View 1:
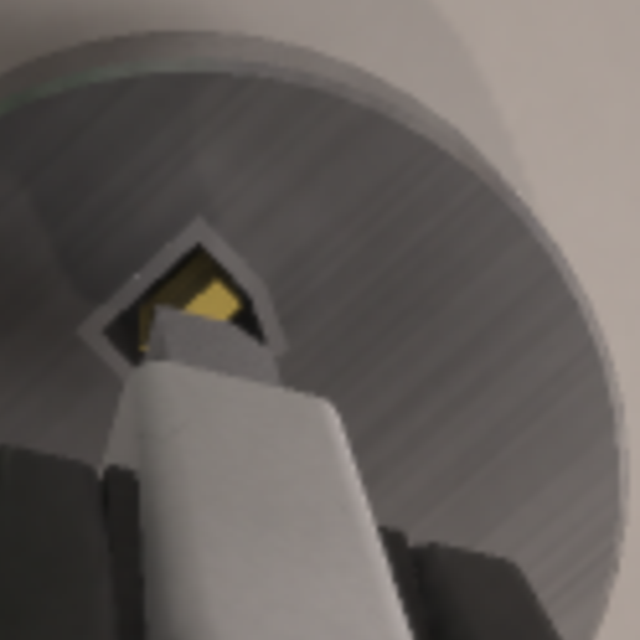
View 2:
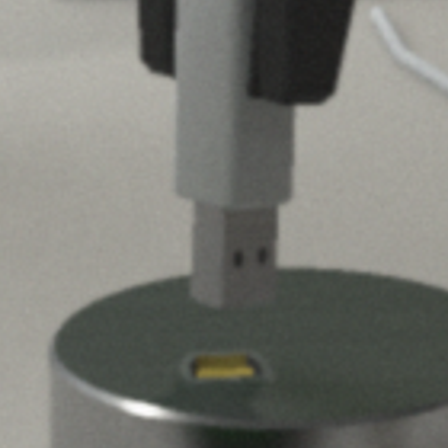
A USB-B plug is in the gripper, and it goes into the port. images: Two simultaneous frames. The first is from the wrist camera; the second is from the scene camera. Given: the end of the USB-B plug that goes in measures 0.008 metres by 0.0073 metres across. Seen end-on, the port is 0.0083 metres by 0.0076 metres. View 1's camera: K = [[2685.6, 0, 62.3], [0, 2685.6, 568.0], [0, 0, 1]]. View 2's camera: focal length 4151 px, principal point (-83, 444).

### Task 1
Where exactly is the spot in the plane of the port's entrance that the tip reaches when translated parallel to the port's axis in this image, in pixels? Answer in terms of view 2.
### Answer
(229, 362)
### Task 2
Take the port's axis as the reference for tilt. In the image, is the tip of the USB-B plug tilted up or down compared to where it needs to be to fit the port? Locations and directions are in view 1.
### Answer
up
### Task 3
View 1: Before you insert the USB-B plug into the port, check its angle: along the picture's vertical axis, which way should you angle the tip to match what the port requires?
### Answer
Down
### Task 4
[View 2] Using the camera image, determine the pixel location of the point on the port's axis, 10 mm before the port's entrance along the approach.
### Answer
(224, 285)
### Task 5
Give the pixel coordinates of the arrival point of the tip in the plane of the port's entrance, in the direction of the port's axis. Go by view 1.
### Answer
(195, 349)
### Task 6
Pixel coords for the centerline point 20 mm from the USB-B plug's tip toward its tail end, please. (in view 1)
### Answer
(228, 515)
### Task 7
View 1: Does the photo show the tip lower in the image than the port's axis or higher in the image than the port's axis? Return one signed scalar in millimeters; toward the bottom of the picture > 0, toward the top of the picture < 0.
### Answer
1.2
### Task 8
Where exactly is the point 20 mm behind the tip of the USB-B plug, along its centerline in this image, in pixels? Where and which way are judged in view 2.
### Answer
(234, 130)
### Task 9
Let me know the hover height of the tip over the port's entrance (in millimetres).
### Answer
7.8
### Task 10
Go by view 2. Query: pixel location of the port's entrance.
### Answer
(225, 366)
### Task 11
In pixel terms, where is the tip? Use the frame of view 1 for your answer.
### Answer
(199, 379)
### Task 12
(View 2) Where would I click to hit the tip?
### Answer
(228, 300)
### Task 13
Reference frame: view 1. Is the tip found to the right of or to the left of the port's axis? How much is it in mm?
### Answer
0.3 mm right
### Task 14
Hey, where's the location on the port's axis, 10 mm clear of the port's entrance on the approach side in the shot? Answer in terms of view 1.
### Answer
(196, 369)
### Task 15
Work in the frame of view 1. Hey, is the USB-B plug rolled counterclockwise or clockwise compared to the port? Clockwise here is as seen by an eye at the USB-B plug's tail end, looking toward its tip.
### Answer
Counterclockwise
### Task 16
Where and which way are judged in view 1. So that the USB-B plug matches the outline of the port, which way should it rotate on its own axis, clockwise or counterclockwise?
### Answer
Clockwise
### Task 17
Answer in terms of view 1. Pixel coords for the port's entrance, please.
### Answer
(191, 330)
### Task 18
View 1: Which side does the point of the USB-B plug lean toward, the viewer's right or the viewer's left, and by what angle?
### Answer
The viewer's left, 3°
